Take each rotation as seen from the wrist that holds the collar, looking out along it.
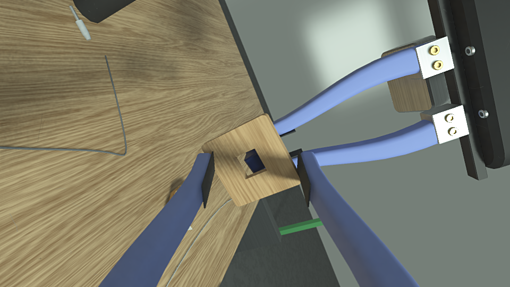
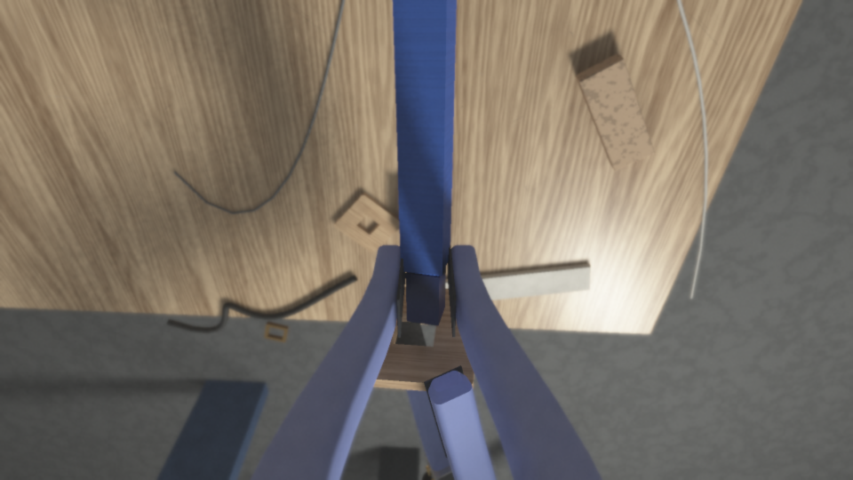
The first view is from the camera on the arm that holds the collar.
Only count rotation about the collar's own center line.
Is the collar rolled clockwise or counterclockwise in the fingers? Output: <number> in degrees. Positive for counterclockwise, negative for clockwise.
28.8

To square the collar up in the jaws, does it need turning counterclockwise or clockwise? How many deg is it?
clockwise, 28.8°
